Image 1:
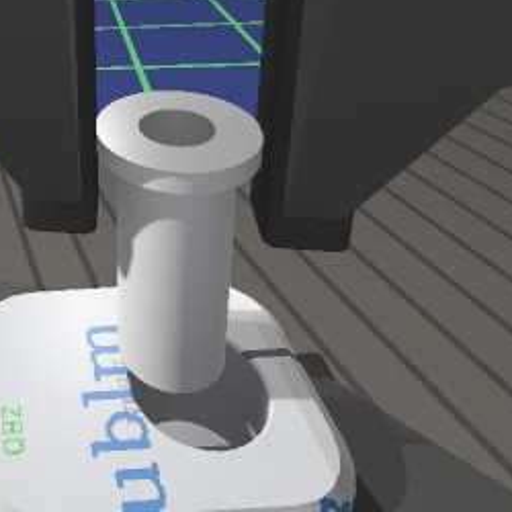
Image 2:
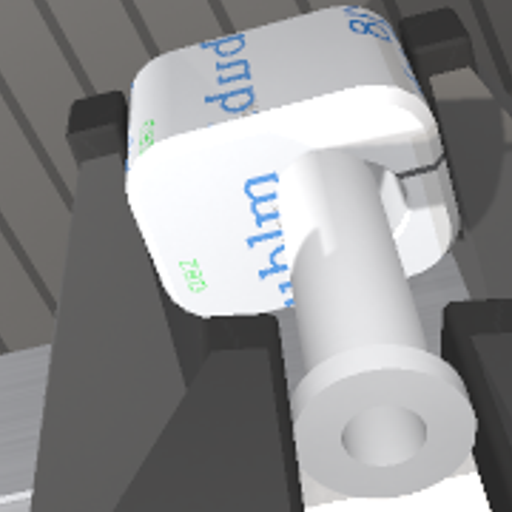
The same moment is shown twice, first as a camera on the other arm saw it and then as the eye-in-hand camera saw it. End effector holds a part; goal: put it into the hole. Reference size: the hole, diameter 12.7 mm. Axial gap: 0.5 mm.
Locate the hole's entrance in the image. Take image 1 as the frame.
[197, 383]
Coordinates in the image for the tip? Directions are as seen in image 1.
[170, 347]
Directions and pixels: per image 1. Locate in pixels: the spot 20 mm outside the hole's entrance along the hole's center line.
[210, 213]
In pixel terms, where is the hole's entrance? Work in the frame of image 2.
[348, 210]
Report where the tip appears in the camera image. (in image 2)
[326, 191]
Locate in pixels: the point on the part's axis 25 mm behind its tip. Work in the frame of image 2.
[382, 428]
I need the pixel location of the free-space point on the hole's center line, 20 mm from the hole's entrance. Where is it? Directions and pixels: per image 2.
[399, 391]
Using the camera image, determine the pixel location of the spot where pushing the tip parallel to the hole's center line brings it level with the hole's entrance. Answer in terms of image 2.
[325, 187]
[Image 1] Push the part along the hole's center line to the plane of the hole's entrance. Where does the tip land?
[170, 351]
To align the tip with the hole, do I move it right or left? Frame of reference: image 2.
Right
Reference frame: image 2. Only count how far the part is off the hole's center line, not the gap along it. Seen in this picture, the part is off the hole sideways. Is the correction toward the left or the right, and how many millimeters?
Toward the right, 2 mm
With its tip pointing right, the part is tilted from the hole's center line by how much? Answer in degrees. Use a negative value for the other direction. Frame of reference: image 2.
1
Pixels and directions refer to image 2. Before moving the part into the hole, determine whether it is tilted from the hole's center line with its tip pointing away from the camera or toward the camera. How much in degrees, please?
Away, 1°
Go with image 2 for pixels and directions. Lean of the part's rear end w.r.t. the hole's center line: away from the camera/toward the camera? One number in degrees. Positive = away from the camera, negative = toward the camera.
-1
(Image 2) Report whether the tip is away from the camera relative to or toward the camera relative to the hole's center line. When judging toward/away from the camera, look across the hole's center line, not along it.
Toward
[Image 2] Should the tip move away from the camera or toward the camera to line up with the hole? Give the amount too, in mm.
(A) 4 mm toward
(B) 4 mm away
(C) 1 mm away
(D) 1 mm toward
B
